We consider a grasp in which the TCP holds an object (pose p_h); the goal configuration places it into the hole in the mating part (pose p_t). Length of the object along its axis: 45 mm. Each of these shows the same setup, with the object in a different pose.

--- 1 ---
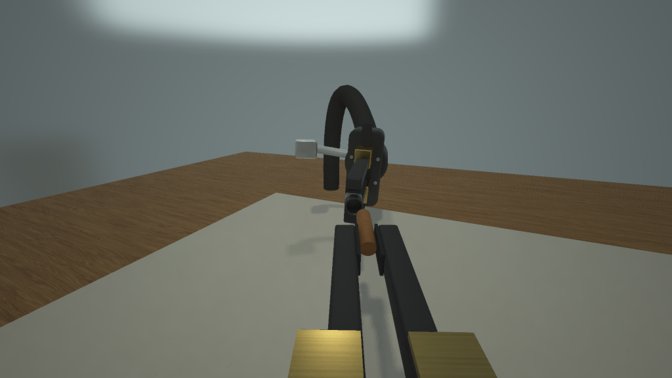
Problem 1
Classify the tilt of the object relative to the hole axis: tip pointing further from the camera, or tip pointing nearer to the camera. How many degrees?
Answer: Nearer, 2°
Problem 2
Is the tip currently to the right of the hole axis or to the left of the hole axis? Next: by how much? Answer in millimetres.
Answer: Right, 7 mm
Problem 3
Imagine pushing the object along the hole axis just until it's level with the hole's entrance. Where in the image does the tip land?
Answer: (360, 198)
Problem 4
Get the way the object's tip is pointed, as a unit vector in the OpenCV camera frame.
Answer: [0.03, -0.37, 0.93]

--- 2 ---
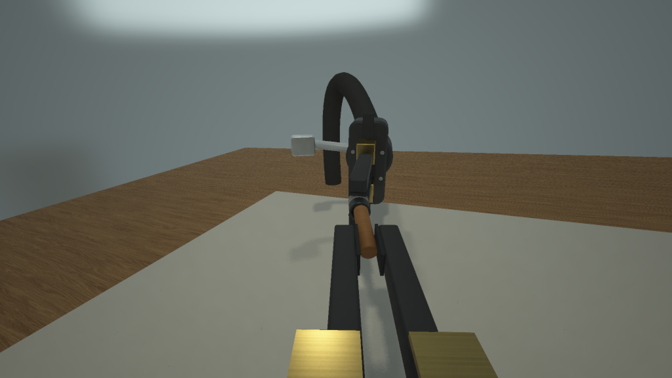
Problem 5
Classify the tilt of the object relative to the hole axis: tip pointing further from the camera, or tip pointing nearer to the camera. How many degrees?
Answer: Nearer, 9°
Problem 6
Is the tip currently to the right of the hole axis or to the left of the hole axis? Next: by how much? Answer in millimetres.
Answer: Right, 1 mm
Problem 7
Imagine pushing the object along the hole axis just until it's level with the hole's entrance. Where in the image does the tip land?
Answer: (360, 206)
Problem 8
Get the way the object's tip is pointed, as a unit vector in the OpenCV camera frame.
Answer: [-0.03, -0.51, 0.86]

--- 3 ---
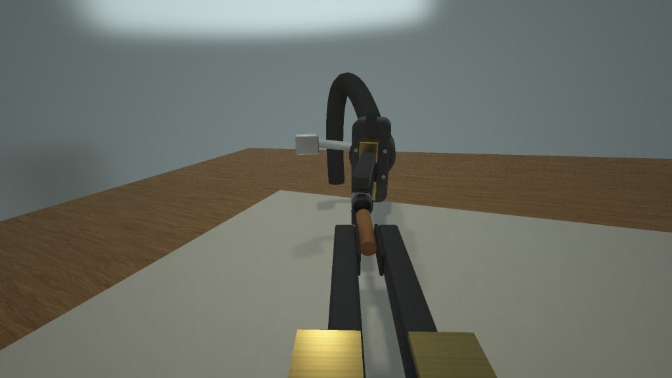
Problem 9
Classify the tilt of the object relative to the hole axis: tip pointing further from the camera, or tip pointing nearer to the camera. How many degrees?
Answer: 0°
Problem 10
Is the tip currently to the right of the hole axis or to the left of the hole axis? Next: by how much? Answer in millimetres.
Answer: 0 mm
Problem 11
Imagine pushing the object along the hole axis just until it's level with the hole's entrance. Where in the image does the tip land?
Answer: (362, 208)
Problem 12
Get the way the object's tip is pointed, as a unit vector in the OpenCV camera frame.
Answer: [0.03, -0.37, 0.93]

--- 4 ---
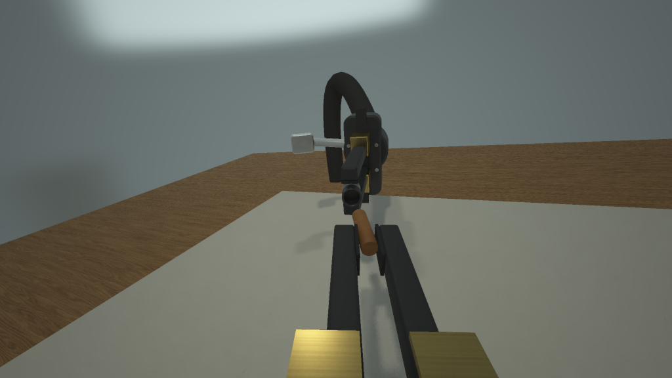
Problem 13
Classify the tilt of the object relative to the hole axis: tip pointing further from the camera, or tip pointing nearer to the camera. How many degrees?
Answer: Nearer, 1°
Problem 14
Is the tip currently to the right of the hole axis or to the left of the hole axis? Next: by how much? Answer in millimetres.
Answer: Right, 5 mm
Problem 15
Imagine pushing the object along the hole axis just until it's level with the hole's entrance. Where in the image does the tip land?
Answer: (357, 200)
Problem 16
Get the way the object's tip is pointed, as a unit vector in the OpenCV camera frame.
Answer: [-0.07, -0.37, 0.93]

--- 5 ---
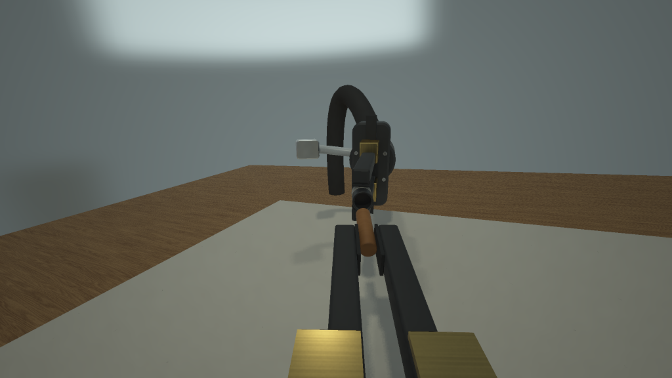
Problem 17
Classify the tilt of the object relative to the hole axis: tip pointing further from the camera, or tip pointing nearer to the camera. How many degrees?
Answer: Nearer, 6°
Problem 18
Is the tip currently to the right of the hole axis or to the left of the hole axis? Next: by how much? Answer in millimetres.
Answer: Left, 2 mm
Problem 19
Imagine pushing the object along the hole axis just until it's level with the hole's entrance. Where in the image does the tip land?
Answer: (361, 208)
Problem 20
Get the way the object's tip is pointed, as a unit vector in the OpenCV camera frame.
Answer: [0.02, -0.41, 0.91]

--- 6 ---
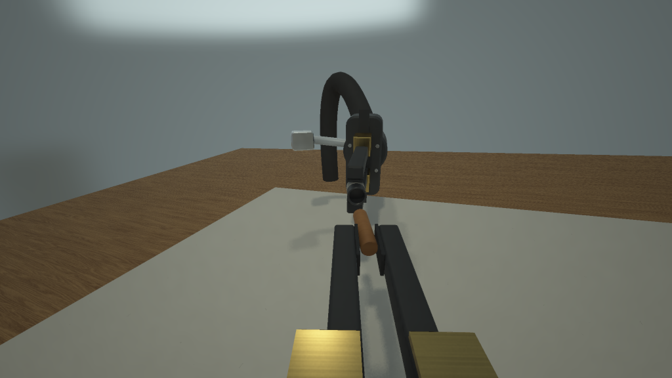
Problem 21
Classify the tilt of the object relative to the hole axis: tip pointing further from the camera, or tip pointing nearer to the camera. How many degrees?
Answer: Nearer, 1°
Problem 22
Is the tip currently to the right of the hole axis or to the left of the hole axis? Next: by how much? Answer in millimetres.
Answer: 0 mm
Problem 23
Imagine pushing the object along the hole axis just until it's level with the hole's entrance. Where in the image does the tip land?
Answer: (356, 198)
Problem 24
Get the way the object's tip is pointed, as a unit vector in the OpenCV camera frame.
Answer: [-0.04, -0.37, 0.93]
